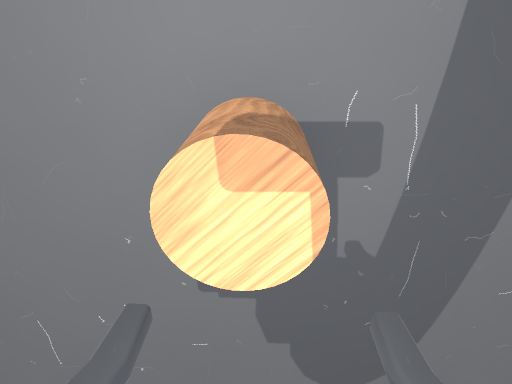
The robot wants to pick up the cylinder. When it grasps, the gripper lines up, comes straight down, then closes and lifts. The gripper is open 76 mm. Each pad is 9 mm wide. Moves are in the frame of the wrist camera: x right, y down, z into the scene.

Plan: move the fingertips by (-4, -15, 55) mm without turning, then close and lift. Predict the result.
It slips out as the fingers close.
